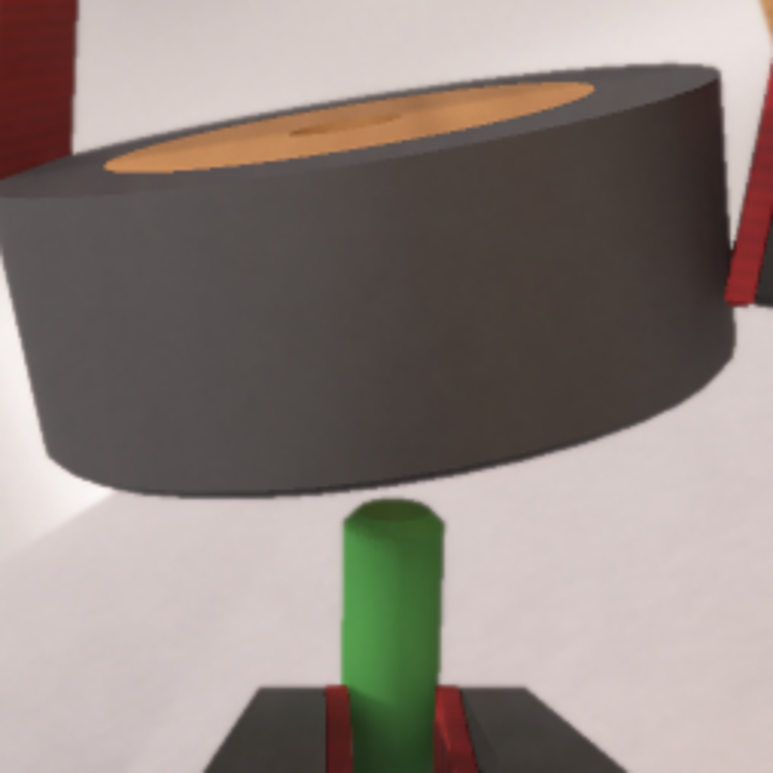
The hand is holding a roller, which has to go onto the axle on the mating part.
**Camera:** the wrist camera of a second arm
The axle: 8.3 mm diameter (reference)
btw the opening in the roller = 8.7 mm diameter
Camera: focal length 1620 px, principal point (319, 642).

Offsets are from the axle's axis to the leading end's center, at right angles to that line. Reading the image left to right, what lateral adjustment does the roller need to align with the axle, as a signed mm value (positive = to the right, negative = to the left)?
+0.9 mm
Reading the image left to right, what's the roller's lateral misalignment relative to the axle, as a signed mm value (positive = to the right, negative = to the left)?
-0.9 mm
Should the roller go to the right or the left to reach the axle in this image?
The right
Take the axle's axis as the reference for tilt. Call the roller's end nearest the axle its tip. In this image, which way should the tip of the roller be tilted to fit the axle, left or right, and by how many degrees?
Left, 9 degrees
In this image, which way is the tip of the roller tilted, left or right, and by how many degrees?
Right, 9 degrees
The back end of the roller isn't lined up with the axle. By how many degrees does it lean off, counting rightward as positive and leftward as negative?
-9°
